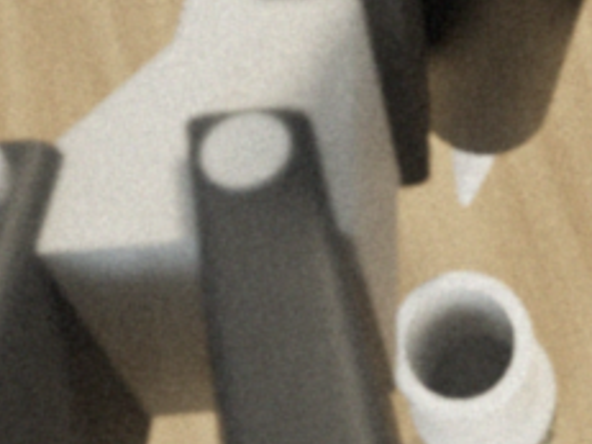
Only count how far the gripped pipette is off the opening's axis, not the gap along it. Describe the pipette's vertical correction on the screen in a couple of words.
Move it down

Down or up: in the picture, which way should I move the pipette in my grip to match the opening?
down

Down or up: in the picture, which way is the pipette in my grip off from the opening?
up

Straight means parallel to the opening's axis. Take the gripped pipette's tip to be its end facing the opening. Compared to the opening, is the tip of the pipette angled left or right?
Left.

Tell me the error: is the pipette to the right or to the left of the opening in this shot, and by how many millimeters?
To the right, 1 millimeter
